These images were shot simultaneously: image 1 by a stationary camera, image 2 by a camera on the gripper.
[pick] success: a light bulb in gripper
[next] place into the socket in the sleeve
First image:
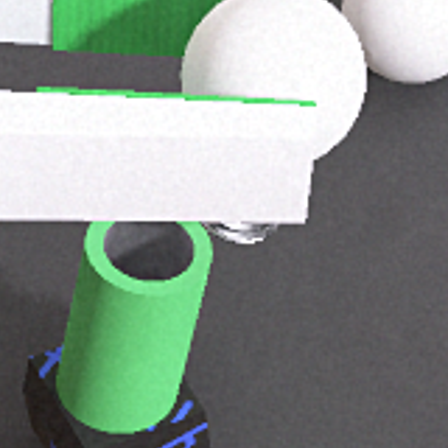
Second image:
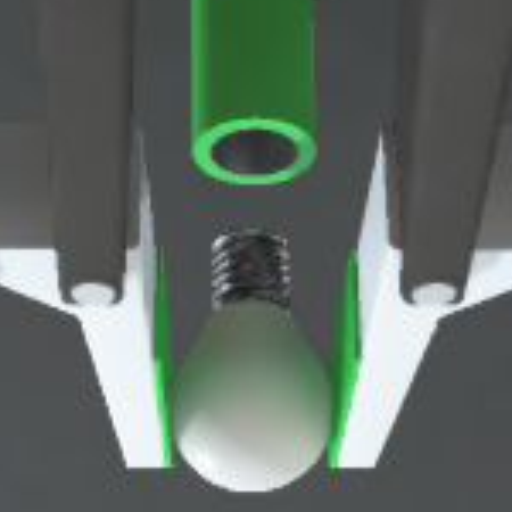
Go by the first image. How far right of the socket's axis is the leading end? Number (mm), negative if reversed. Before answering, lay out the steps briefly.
Leading end at (237, 214), socket at (149, 246)
Gap along the axis ≈ 8.9 mm
Pushed straight in, it lands at (226, 258)
Its miss has a component of 78.0 px right
Scale that way ≈ 7.07 px/mm
Offset = 78.0 / 7.07 = 11.0 mm
Answer: 11.0

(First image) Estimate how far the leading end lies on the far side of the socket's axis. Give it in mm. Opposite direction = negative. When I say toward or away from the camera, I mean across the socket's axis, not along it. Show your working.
The first image: leading end at (237, 214), socket at (149, 246)
The second image: leading end at (250, 244), socket at (254, 153)
Let g be the gap along the axis, d the offset away from the first image's camera, and s the offset to the right in the first image
s ≈ 11.0 mm
In the first image it looks 6.7 mm out along the axis: 0.69 g + 0.73 d - 0.02 s = 6.7
In the second image it looks -0.8 mm across the axis (right is positive): 0.99 d - 0.17 s = -0.8
Solving: g = 8.9 mm, d = 1.1 mm
Answer: 1.1
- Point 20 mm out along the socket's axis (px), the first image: (172, 146)
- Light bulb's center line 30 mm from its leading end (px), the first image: (278, 59)
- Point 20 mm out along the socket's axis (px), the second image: (255, 280)
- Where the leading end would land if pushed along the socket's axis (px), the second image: (249, 191)
